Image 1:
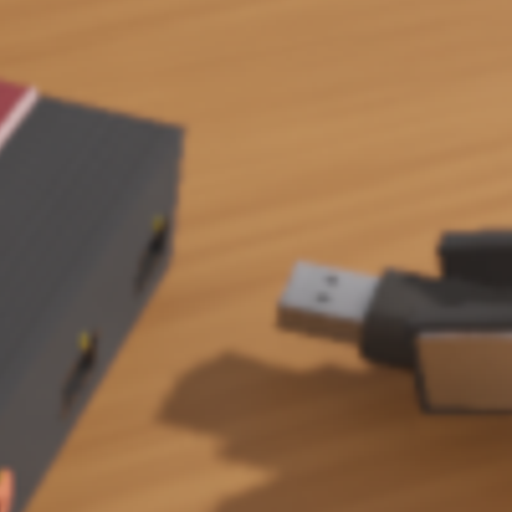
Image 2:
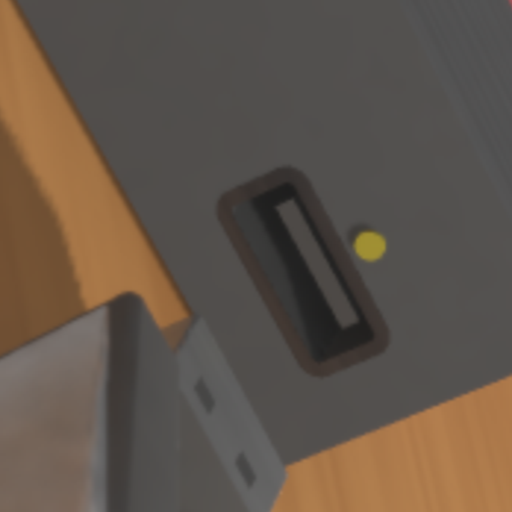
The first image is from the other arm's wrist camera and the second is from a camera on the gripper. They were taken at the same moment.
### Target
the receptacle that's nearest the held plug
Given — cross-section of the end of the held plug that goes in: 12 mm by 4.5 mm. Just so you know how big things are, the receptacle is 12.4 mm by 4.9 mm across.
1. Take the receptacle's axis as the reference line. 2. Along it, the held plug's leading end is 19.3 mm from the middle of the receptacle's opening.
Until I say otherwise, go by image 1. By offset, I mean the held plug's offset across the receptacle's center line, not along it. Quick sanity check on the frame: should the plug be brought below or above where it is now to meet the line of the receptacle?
Above
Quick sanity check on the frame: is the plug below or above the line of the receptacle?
Below
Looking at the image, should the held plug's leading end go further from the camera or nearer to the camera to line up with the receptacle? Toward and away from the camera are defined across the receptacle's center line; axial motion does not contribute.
nearer
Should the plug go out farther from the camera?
No
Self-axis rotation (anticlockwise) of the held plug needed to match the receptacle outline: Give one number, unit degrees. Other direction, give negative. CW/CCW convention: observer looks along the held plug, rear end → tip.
1
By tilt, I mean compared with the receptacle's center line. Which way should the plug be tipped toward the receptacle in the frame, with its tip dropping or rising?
rising
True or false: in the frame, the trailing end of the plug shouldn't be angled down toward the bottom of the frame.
False
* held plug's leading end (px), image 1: [285, 295]
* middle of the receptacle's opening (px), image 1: [152, 255]
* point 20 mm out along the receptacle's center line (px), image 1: [290, 289]
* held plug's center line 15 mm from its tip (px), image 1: [393, 317]
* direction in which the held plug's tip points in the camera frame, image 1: [-0.93, -0.17, 0.32]
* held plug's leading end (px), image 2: [214, 406]
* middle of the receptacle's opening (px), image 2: [303, 273]
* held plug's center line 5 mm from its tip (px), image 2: [195, 441]
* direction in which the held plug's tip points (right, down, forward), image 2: [0.24, -0.47, 0.85]
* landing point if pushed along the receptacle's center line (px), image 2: [289, 288]
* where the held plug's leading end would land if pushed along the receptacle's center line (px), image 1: [152, 262]
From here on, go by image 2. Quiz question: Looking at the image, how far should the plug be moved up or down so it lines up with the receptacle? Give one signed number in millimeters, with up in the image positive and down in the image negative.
+1.2 mm
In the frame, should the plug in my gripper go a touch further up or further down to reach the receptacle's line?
up
